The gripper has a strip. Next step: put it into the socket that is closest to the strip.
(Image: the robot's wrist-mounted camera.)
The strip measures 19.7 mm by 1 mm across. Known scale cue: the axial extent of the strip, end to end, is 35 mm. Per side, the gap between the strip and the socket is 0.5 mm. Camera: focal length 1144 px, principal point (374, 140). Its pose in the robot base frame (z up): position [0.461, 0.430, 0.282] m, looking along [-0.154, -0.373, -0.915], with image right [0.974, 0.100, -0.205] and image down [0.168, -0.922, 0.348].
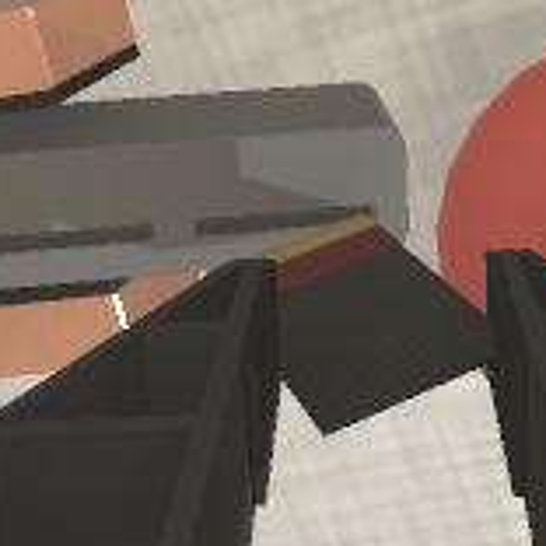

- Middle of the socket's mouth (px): (285, 221)
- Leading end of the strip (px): (287, 245)
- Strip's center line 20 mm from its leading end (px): (357, 318)
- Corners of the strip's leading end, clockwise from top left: (205, 272), (364, 212), (365, 220), (207, 280)
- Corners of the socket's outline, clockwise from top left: (194, 221), (373, 205), (374, 221), (196, 237)
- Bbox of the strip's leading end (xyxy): [205, 212, 365, 280]
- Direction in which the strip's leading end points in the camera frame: [-0.41, -0.28, 0.87]
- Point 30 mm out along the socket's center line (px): (308, 342)
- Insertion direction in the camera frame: [-0.14, -0.30, 0.94]
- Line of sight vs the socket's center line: 22°
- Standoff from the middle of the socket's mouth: 2.8 mm
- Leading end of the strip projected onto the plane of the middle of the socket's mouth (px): (285, 236)
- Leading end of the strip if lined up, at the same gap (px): (287, 230)

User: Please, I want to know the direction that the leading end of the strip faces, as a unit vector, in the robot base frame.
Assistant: [-0.58, -0.11, -0.81]

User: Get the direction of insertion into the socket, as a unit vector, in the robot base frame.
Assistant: [-0.34, -0.09, -0.94]

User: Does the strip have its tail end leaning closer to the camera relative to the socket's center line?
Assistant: No

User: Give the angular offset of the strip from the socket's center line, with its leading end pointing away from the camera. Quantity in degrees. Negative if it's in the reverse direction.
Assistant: -3

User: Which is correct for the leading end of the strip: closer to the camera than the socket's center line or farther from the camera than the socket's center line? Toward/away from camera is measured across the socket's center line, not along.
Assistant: Farther

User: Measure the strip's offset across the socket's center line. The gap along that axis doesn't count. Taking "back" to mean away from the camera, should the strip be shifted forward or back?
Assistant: forward

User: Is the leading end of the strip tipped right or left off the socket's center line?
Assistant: Left

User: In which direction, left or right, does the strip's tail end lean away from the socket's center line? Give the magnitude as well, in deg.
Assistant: 16° right

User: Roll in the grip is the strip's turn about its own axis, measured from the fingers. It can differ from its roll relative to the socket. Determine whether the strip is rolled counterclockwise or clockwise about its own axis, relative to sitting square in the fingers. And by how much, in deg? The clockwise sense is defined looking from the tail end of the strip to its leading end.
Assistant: 10° counterclockwise

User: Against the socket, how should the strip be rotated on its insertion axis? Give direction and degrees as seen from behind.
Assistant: Clockwise 10°

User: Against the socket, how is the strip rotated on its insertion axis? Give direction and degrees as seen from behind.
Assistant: Anticlockwise 10°
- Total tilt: 16°
